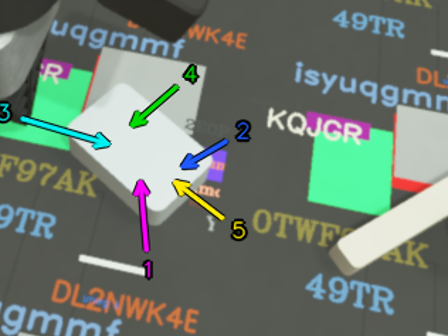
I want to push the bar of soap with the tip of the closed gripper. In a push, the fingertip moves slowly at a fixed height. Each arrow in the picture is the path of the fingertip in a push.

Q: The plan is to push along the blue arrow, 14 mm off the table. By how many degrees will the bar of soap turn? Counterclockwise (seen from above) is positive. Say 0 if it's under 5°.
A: -21
